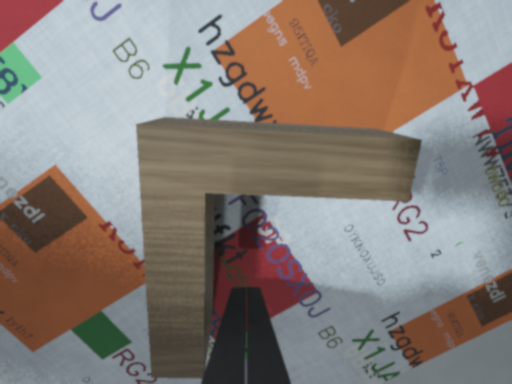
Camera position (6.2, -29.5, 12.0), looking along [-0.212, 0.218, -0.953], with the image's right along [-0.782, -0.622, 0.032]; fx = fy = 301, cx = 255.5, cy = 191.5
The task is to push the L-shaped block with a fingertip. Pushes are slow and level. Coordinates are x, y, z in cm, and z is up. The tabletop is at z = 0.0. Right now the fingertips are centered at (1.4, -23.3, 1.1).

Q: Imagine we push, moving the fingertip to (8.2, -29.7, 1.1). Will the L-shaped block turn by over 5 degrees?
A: No

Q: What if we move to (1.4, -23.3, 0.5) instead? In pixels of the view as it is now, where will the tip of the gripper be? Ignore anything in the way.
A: (244, 282)

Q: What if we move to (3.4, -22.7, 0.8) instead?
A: (200, 270)

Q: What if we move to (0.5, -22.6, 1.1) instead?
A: (253, 312)

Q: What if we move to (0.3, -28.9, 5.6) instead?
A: (419, 270)
